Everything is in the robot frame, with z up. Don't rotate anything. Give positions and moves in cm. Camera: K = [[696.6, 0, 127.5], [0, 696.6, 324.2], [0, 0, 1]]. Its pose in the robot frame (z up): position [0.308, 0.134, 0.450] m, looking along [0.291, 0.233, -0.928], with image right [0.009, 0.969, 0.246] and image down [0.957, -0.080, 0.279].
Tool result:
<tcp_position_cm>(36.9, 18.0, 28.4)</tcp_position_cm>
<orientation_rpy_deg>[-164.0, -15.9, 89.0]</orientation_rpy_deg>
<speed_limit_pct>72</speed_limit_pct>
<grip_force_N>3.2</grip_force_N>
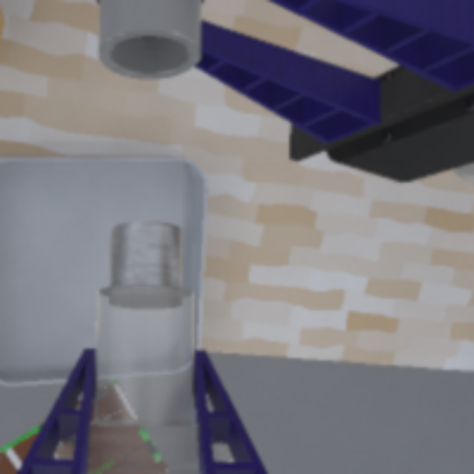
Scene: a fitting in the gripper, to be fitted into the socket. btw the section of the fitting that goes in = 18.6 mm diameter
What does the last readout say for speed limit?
72%
